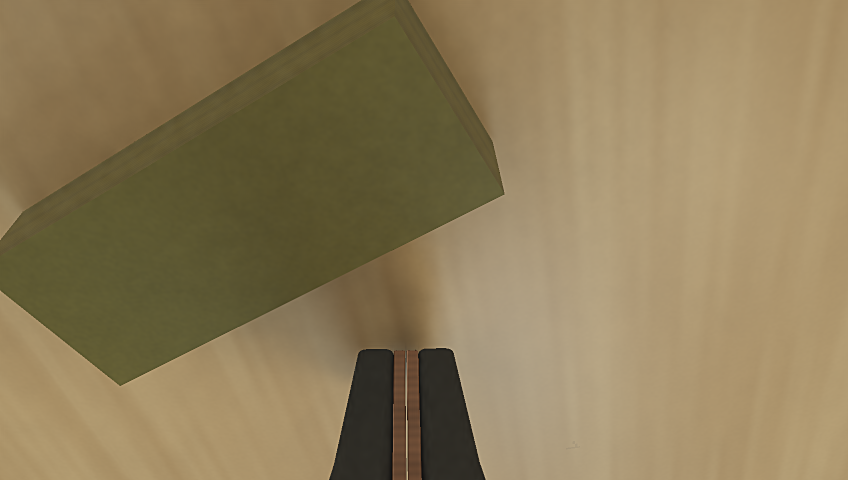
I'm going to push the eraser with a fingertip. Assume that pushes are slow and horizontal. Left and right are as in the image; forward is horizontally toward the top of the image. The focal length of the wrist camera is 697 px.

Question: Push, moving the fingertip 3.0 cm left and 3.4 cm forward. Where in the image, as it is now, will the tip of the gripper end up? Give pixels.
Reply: (137, 200)

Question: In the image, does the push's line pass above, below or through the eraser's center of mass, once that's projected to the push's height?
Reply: Below it

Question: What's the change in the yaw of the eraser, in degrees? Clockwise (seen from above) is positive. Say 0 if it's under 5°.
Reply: 32
